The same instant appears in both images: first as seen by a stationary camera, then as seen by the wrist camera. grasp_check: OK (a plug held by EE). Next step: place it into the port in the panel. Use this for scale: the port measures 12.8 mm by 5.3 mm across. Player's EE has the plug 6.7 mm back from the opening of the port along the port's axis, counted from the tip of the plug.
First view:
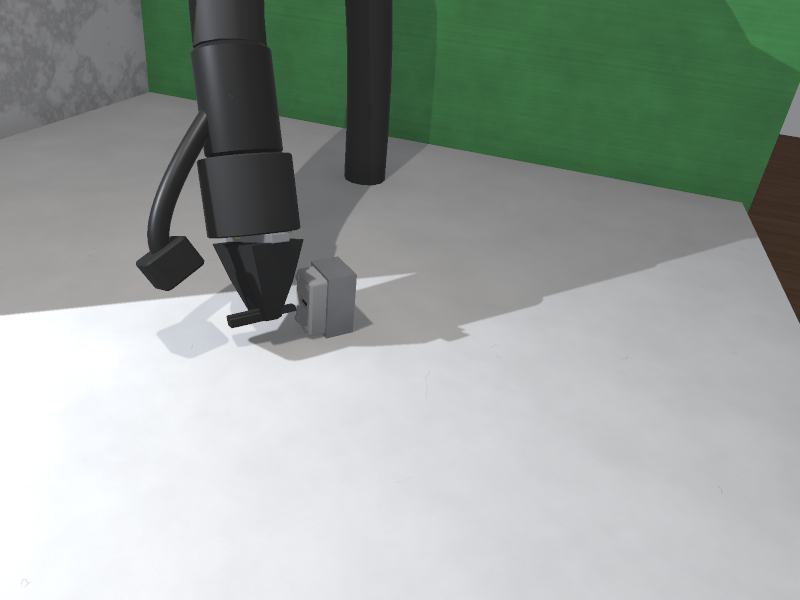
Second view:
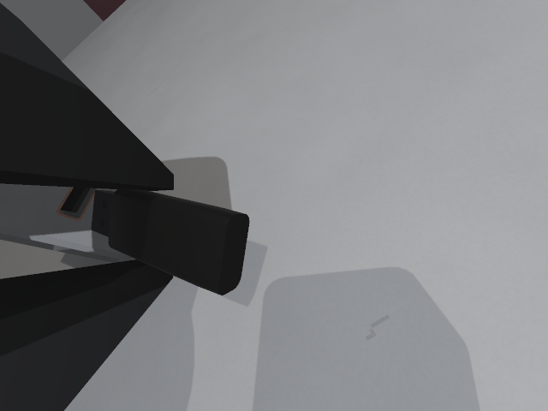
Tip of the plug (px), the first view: (294, 306)
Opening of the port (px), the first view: (303, 302)
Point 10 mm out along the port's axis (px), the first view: (291, 304)
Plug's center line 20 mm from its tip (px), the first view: (268, 312)
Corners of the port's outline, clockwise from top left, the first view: (300, 295), (307, 303), (306, 309), (300, 301)
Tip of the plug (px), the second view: (101, 210)
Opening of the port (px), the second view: (80, 196)
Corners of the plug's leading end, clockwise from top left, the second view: (94, 189), (111, 190), (107, 228), (90, 230)
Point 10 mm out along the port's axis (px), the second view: (97, 198)
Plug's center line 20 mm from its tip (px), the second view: (143, 223)
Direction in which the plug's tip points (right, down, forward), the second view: [-0.88, -0.17, 0.43]
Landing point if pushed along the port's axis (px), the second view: (90, 208)
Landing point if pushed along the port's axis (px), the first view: (302, 305)
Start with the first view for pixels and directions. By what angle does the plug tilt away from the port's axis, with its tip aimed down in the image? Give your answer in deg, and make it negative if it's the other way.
-1
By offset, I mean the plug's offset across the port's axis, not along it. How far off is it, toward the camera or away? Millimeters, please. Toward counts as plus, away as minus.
-4.1 mm
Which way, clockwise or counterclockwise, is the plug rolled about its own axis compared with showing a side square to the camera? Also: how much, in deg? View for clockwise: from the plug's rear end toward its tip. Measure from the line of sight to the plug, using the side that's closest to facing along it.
Can't tell exactly from this view: probably between 36° clockwise and 6° clockwise. I'd look again from closer, or from another side.
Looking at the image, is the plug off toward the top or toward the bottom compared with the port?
It's off toward the bottom of the image.
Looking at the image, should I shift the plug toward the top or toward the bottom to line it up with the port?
Shift it toward the top of the image.
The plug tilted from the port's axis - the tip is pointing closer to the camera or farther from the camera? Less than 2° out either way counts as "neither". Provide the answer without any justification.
Closer
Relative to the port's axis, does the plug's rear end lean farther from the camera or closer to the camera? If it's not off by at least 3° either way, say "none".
Farther
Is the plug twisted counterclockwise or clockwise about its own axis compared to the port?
Counterclockwise
